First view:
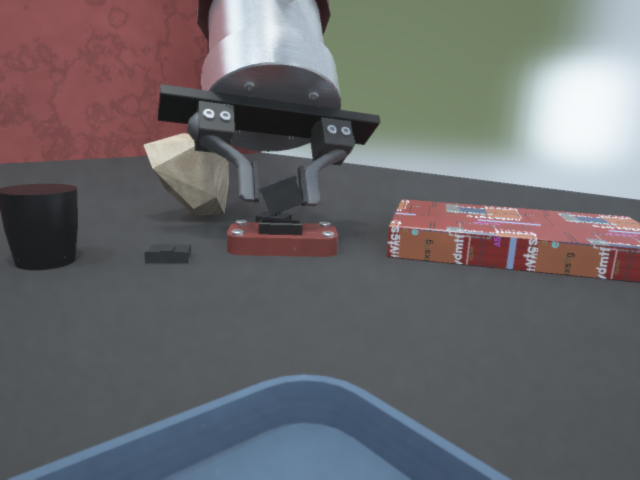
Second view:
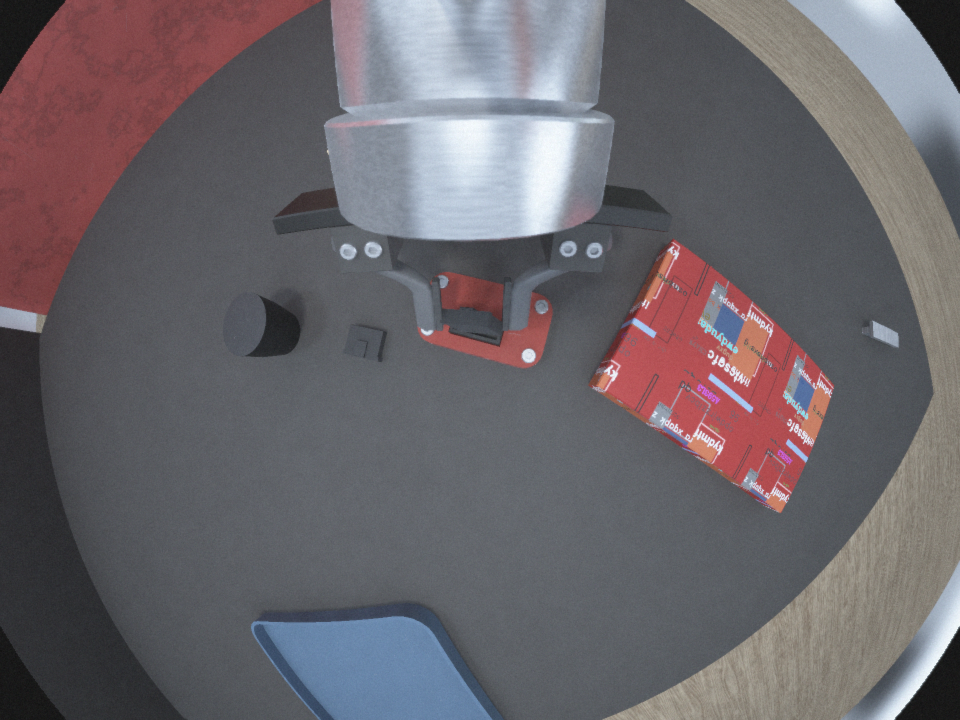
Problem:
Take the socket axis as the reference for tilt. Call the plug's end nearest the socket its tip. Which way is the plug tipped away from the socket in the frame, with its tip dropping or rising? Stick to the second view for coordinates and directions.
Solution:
dropping

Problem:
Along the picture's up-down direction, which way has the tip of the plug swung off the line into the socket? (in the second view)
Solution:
Downward

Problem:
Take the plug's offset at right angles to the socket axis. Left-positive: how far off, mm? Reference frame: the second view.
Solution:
-2.8 mm

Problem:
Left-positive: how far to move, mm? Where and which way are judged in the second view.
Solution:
2.8 mm

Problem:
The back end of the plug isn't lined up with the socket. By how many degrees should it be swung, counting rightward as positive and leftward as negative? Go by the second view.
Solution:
+20°

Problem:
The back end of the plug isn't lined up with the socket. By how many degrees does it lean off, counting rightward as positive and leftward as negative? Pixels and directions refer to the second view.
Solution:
-20°

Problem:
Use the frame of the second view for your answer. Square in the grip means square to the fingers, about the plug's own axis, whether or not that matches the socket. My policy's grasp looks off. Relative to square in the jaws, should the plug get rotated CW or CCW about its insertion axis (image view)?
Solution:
CCW

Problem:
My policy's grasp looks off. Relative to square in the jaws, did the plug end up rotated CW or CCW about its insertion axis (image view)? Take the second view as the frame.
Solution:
CW

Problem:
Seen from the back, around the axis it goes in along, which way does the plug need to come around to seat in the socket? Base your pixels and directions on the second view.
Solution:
Clockwise

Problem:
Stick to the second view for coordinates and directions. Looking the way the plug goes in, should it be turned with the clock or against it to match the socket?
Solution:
With it

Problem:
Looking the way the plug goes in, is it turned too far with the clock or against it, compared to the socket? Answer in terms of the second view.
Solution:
Against it

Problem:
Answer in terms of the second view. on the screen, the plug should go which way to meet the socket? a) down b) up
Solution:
b

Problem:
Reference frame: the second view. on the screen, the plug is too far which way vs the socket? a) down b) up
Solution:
a

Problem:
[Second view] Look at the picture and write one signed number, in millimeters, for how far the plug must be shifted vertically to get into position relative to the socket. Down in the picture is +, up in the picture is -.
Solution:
-1.0 mm
